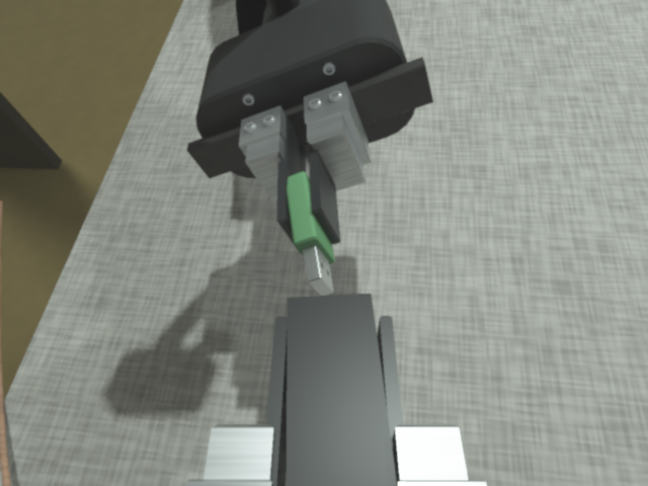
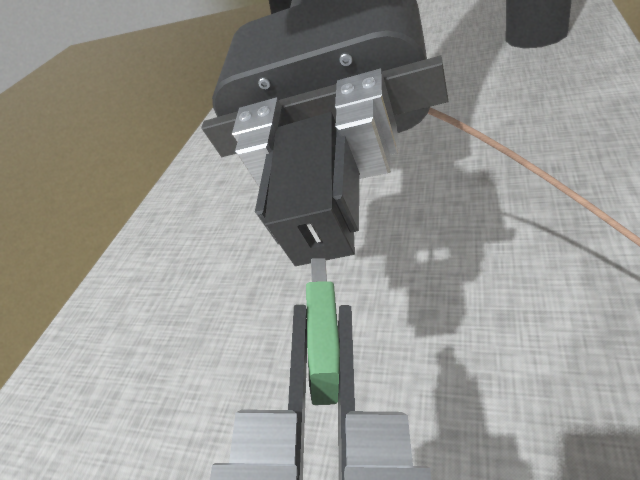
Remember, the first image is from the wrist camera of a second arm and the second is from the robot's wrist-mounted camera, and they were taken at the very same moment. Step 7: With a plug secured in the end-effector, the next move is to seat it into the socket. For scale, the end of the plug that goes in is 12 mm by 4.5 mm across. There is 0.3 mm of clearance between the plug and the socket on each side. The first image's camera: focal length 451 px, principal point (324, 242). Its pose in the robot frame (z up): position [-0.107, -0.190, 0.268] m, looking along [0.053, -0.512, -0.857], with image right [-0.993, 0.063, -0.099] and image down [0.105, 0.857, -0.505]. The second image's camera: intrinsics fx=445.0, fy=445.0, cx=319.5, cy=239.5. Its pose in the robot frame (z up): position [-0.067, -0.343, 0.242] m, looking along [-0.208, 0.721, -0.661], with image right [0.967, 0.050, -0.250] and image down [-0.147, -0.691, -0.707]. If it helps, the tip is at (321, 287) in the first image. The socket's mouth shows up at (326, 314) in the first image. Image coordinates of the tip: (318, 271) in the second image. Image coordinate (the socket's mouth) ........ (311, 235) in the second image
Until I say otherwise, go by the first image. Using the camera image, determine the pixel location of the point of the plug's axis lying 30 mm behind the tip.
(308, 209)
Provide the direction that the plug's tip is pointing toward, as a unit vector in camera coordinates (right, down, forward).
[0.15, 0.83, -0.53]
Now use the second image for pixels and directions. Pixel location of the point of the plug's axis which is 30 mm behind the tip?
(322, 354)
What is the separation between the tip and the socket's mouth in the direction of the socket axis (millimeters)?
11.6 mm
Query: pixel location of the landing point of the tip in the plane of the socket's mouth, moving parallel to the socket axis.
(318, 242)
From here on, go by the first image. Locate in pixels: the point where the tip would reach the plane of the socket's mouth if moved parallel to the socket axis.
(322, 321)
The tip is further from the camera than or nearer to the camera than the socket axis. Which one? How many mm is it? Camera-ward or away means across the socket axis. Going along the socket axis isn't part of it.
Further, 3.8 mm
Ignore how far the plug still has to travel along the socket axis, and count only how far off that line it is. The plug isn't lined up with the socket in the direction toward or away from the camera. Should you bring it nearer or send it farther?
Nearer
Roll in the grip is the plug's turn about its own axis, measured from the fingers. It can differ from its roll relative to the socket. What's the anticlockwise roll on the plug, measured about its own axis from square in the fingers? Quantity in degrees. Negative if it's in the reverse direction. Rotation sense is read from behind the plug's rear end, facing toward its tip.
0
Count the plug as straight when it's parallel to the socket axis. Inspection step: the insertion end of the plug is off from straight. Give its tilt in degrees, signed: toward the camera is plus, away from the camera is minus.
-7°
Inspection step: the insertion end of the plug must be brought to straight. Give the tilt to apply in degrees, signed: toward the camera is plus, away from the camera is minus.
7°
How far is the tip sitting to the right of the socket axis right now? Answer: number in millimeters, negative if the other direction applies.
-1.3
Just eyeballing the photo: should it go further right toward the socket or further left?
It should go further right.
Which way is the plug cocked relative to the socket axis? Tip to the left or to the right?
Right
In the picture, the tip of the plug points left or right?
right
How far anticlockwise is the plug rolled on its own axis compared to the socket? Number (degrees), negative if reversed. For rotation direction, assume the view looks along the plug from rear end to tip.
-20
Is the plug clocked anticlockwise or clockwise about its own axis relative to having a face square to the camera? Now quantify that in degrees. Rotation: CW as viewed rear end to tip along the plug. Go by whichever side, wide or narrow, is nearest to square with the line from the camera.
Clockwise, 16°
